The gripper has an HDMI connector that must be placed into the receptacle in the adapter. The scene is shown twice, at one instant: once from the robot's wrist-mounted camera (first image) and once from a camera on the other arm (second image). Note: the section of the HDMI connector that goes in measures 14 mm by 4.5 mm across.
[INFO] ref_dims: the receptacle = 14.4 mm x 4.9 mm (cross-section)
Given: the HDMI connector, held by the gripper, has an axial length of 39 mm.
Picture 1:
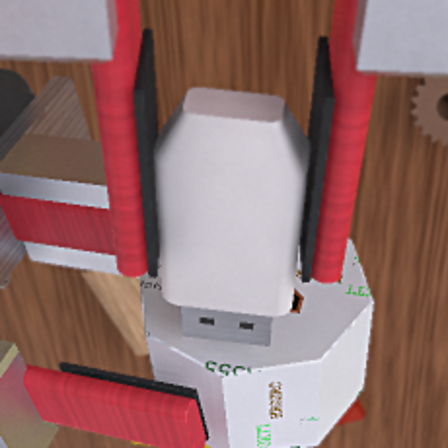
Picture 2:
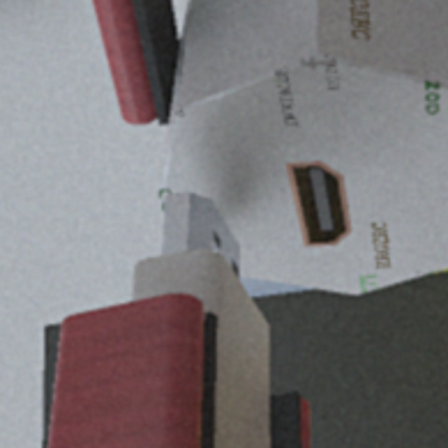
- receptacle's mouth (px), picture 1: (258, 294)
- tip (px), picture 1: (228, 332)
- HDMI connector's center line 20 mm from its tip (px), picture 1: (230, 231)
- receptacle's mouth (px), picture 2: (321, 206)
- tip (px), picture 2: (207, 225)
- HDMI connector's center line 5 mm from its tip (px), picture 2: (206, 263)
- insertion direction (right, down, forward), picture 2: [-0.04, -0.84, 0.53]
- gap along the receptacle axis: 0.0033 m
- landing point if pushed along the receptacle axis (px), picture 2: (210, 202)
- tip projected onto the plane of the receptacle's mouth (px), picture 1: (229, 346)
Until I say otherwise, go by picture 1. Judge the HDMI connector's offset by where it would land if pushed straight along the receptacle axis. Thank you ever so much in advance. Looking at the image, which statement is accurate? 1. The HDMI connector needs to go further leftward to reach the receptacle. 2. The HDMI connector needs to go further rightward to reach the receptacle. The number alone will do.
2
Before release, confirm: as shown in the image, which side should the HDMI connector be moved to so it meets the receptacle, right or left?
Right
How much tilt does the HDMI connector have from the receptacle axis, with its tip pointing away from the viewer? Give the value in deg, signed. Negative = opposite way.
0
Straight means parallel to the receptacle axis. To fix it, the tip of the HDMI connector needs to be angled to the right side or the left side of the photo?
It needs to be angled to the right side.
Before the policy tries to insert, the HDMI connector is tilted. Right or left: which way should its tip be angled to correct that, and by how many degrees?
Right, 5 degrees
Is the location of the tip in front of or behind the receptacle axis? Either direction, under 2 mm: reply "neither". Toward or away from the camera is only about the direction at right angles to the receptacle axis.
in front
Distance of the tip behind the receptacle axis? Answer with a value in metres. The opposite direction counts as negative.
-0.0115
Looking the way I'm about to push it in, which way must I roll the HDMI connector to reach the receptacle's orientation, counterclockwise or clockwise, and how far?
Clockwise, 7°.
